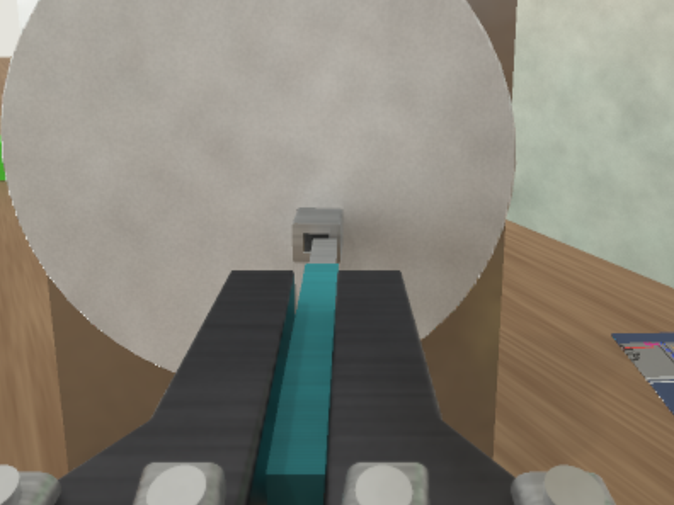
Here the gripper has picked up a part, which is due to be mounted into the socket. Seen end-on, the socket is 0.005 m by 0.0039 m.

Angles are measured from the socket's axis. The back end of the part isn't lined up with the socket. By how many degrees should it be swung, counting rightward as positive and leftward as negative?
-2.4°
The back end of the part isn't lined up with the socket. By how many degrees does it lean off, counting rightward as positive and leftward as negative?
+2.4°
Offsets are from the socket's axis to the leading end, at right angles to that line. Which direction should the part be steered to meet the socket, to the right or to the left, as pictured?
It should be steered to the left.
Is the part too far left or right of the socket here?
right
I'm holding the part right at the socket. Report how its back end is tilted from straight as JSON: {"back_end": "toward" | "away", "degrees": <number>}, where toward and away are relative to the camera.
{"back_end": "away", "degrees": 1.7}
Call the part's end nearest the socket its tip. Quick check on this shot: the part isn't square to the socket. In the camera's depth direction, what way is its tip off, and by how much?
Toward the camera, 1.7°
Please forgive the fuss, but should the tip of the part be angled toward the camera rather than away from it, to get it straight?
No
